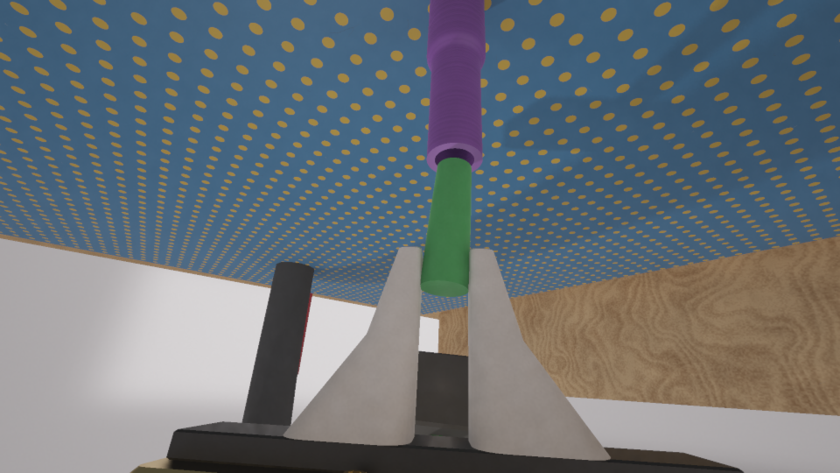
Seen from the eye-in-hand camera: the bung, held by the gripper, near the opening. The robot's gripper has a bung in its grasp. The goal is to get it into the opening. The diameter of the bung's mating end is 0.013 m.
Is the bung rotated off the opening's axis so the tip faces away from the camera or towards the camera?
away
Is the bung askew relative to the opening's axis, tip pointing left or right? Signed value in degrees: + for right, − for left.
3
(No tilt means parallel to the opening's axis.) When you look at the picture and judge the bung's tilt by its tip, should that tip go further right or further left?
The tip should go further left.
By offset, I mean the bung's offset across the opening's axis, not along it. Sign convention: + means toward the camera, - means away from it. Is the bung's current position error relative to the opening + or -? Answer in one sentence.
The error is +.
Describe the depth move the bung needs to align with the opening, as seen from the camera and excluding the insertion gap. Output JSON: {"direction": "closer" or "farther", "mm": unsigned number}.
{"direction": "farther", "mm": 1.2}
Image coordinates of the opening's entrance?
(454, 160)
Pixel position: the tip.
(454, 169)
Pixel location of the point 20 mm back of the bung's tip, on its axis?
(449, 220)
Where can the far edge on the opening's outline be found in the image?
(454, 171)
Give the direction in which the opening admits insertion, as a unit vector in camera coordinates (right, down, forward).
[0.05, -0.92, 0.39]
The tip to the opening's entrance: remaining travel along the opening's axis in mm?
4.2 mm
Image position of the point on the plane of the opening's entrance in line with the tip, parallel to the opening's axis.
(454, 158)
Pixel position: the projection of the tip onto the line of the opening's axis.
(454, 171)
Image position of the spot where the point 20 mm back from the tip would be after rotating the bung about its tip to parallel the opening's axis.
(453, 223)
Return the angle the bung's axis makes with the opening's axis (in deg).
5
